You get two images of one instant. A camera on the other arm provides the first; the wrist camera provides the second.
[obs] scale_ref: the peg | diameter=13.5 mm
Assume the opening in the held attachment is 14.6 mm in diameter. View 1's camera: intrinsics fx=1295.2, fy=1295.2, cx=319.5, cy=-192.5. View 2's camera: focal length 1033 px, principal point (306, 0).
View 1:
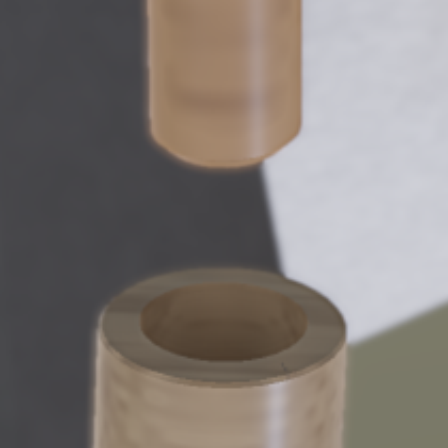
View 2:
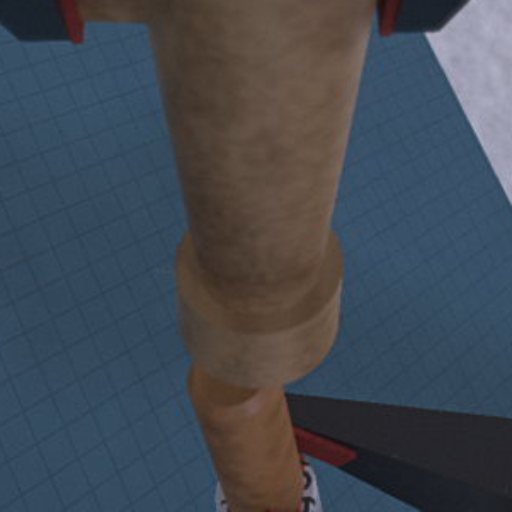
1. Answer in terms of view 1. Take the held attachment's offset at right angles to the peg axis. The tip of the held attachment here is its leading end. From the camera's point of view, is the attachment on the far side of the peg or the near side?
The near side

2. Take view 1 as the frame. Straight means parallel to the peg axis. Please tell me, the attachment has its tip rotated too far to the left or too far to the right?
Too far to the right.

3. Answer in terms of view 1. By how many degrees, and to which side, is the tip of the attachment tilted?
3° to the right

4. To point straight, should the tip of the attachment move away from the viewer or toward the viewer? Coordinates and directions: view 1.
toward
